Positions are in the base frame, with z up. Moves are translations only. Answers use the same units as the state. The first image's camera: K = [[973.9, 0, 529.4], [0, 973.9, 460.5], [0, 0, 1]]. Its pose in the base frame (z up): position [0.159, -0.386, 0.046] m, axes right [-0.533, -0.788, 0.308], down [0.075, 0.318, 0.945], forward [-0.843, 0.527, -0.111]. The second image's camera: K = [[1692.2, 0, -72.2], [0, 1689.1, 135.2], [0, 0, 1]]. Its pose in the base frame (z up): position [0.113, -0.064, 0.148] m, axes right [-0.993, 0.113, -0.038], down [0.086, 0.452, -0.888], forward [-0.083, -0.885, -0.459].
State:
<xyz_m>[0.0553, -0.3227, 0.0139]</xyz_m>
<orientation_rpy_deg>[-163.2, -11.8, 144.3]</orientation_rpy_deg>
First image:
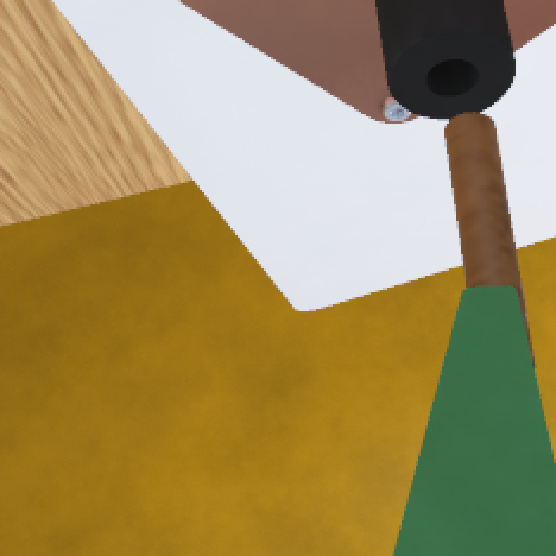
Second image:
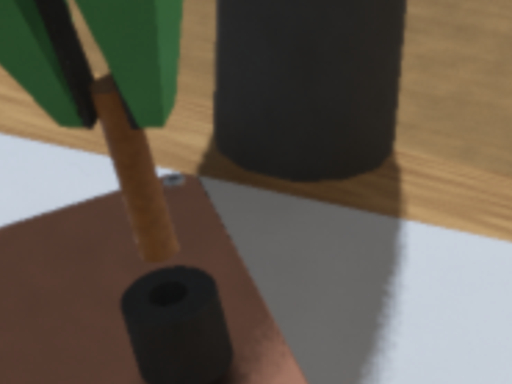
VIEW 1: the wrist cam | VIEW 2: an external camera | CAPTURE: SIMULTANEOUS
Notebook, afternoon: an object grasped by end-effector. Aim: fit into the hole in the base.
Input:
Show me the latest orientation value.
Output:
[-163.2, -11.8, 144.3]
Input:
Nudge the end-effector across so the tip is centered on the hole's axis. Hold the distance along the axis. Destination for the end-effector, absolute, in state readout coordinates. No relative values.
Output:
[0.0560, -0.3218, 0.0137]
